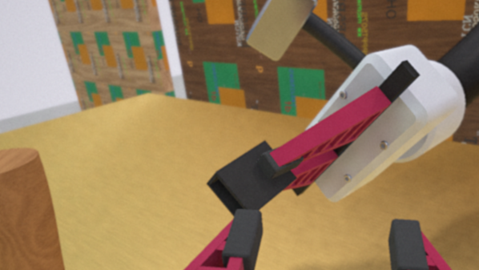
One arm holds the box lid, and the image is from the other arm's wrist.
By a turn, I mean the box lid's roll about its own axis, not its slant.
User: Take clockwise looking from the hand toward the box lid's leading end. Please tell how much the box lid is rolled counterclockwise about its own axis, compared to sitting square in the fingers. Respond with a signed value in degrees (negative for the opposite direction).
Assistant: 4
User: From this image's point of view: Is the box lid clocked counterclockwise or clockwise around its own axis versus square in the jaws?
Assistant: clockwise
